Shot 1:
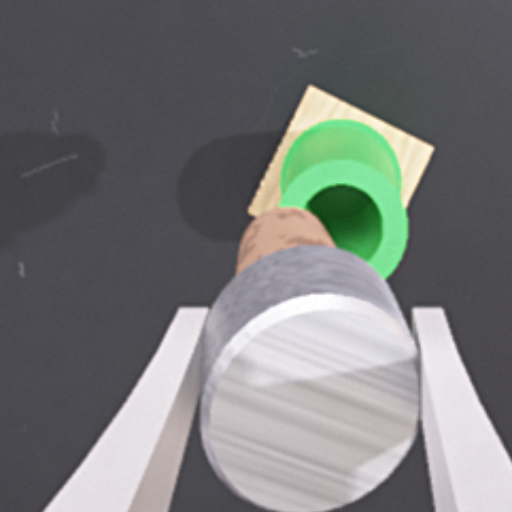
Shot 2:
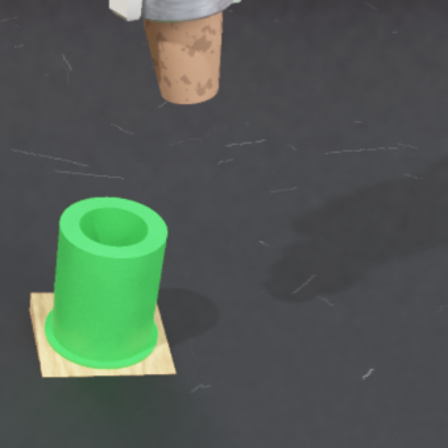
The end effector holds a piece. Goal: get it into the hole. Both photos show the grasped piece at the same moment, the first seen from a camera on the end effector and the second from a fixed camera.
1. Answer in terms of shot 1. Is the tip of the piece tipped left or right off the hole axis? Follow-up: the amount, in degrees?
Left, 11°

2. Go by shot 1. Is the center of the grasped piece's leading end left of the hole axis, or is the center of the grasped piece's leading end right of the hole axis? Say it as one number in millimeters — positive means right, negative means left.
-10

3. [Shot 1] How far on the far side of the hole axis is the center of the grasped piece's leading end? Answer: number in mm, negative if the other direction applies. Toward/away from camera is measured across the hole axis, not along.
-11

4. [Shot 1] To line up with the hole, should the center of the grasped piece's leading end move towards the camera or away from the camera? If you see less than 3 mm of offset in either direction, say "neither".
Away

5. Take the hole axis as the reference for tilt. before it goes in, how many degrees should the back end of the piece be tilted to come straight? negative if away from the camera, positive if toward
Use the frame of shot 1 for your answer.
+7°

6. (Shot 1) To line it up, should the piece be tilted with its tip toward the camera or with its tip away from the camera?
Tilt it 7° with its tip away from the camera.
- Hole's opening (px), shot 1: (341, 227)
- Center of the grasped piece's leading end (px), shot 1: (284, 249)
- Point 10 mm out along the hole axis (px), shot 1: (341, 244)
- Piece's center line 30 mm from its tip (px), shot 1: (310, 376)
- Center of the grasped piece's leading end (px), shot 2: (189, 90)
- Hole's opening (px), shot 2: (114, 226)
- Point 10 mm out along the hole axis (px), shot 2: (117, 195)
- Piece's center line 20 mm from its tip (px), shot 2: (182, 12)
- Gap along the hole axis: 45 mm
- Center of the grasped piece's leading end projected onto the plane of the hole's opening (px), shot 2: (166, 240)
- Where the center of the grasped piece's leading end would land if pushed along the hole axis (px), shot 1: (299, 173)

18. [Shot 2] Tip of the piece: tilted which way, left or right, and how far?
13° to the right

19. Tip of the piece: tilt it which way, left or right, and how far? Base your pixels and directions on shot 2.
13° to the left
